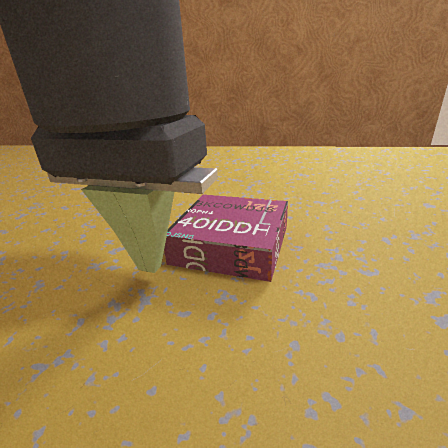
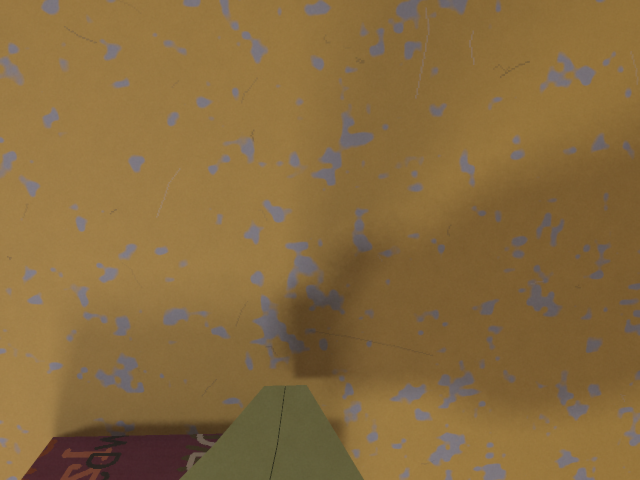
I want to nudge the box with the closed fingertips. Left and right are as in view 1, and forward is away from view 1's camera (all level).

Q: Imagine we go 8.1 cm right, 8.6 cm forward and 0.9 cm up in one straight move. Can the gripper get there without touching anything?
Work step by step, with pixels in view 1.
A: Path of the gripper's tip: (150, 269) to (263, 197)
Height above the table: 1.1 cm to 2.0 cm
After 1.8 cm, a finger hits the box at (173, 236).
Answer: No.
